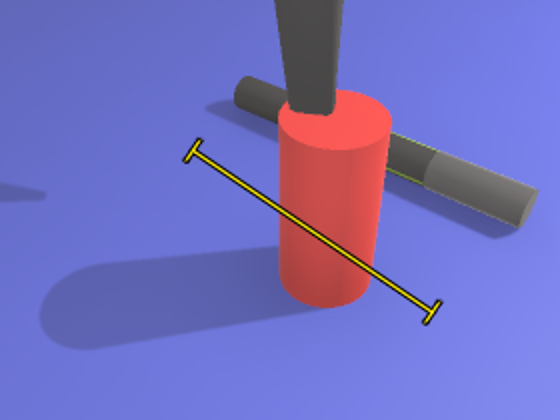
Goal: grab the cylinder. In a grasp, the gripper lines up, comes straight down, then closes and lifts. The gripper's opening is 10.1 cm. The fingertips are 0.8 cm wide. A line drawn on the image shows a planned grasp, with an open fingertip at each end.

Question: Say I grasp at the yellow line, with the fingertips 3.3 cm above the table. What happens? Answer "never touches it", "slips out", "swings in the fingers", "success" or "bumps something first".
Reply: slips out
